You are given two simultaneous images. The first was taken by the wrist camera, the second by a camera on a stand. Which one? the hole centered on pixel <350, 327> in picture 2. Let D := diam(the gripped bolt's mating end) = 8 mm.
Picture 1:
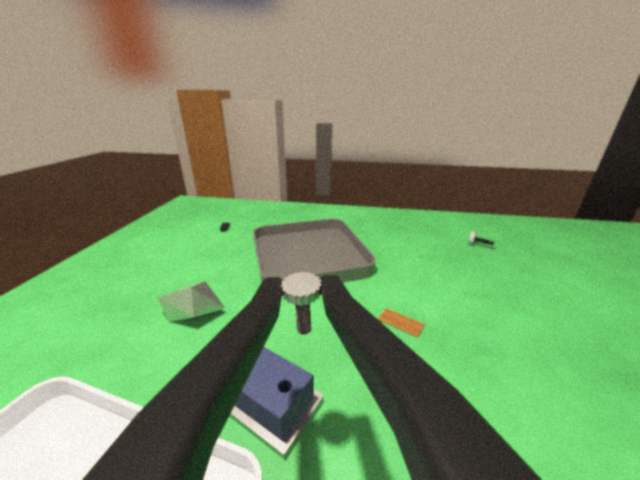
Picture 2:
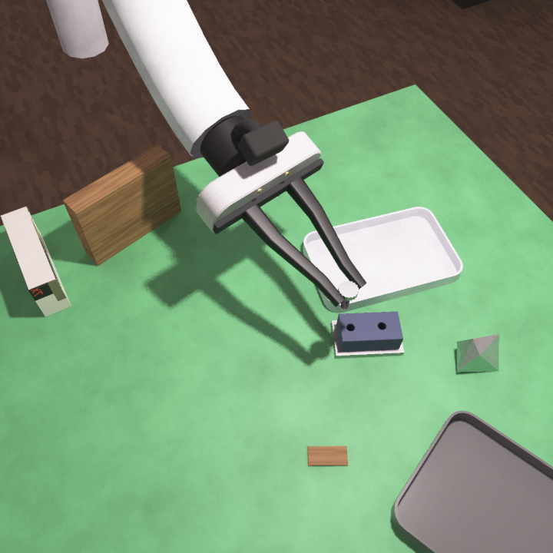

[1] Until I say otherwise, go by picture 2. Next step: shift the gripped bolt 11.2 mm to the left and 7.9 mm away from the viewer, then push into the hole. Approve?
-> Not yet. That move goes the wrong way. Shift the gripped bolt 11.2 mm to the right and 7.9 mm away from the viewer. Then slide it straight in.

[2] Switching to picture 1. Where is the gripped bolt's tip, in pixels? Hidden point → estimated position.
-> (304, 329)

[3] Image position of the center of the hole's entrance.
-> (284, 385)

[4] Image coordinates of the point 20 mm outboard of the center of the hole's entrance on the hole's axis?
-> (283, 363)

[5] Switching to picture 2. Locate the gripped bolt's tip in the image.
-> (344, 306)

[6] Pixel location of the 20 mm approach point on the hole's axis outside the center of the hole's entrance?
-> (353, 317)

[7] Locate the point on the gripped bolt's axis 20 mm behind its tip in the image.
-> (347, 295)

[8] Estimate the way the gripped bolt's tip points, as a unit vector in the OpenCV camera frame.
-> [-0.04, 0.57, 0.82]

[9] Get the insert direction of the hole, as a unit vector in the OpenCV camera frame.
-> [-0.02, 0.56, 0.83]

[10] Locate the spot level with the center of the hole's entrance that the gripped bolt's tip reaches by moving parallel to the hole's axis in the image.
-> (338, 330)

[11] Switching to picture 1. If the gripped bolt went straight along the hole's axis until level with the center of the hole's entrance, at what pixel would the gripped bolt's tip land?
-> (305, 391)
